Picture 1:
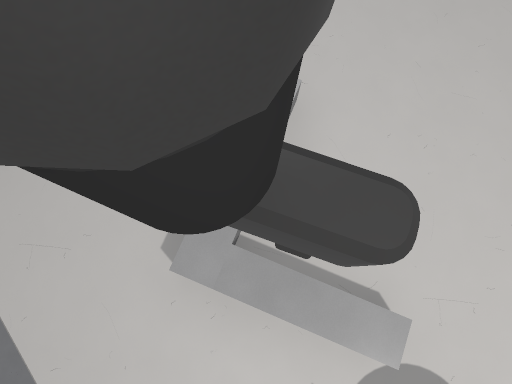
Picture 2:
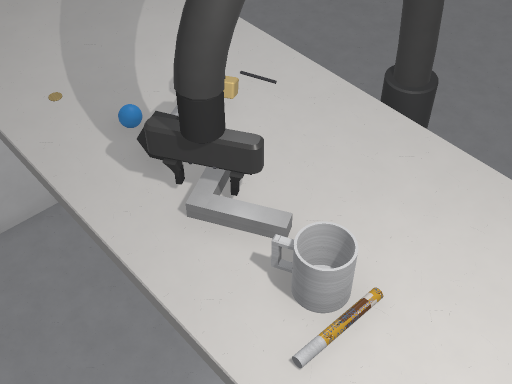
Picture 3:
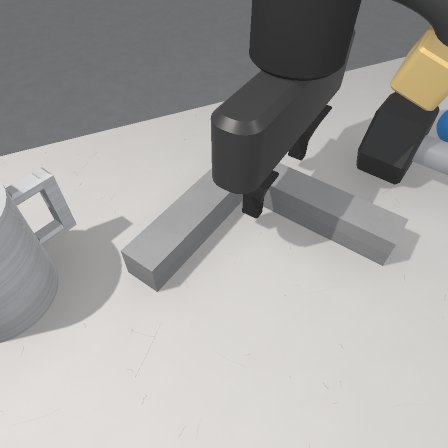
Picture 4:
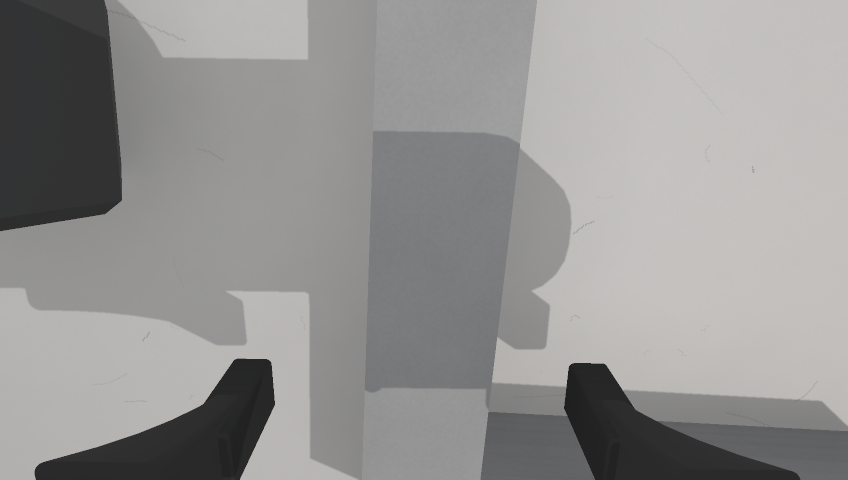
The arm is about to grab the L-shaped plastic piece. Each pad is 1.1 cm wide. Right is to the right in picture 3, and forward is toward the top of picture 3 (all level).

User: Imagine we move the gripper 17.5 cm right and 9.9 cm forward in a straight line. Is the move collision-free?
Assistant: No
